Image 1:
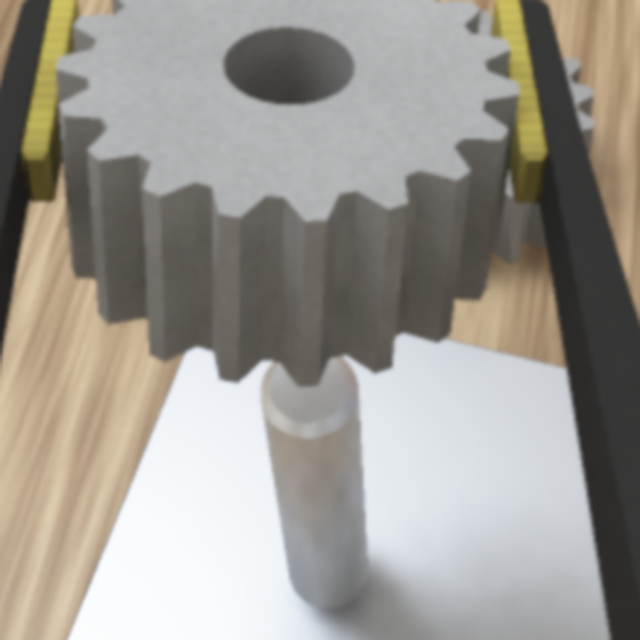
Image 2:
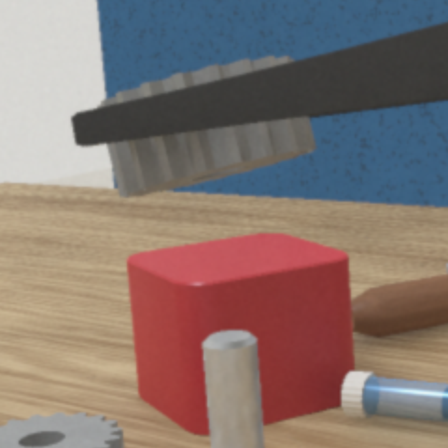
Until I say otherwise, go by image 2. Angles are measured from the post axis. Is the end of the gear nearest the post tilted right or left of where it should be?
right
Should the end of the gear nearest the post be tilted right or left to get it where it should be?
left
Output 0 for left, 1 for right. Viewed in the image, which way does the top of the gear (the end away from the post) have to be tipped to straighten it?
1
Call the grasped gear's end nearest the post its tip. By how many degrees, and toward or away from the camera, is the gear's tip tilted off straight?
11 degrees, toward the camera.
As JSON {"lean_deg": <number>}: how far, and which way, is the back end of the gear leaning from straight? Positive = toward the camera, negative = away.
{"lean_deg": -11}
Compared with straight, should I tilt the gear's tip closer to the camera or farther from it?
Farther from the camera.
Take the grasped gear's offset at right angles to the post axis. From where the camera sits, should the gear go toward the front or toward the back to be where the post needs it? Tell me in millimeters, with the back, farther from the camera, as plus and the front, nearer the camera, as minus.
+1 mm
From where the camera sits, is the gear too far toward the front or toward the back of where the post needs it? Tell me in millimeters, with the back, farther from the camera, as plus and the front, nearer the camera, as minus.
-1 mm
